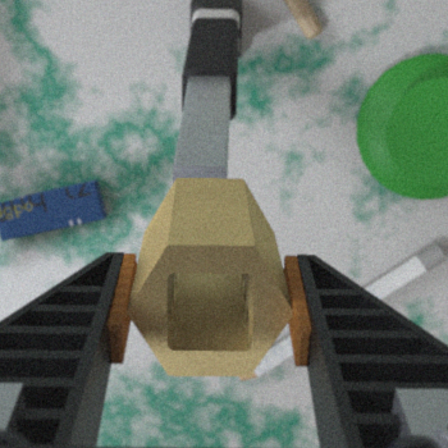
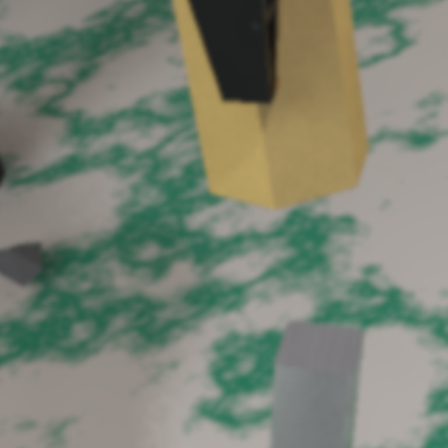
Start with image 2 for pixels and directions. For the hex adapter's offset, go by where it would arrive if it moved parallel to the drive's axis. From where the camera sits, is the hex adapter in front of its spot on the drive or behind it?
behind
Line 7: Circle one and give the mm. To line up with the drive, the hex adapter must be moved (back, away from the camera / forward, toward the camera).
Forward, toward the camera, 4.2 mm
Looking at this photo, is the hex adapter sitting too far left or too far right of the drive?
It's sitting too far left.
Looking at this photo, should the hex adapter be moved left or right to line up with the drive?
It should be moved right.
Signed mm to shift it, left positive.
-6.4 mm
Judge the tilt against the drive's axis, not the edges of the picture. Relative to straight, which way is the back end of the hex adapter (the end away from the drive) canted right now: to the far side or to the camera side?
Far side
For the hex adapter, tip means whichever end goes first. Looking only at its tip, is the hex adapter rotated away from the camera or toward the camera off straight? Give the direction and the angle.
Toward the camera, 4°
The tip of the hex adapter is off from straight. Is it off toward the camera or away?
toward
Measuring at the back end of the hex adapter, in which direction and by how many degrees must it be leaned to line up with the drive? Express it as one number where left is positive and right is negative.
-11°
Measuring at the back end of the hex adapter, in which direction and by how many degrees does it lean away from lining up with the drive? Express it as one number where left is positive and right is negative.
+11°
